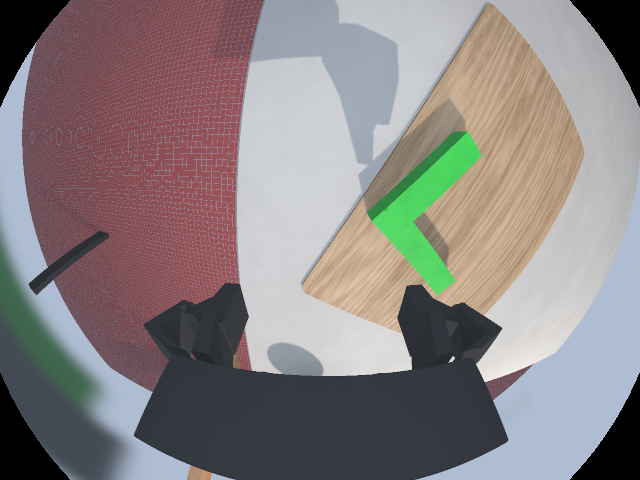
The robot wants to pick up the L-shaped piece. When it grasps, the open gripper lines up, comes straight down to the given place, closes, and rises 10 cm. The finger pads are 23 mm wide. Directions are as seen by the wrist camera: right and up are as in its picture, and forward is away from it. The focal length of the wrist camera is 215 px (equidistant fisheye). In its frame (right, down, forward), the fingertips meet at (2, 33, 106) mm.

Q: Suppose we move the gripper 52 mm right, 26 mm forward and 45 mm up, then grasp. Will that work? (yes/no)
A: yes
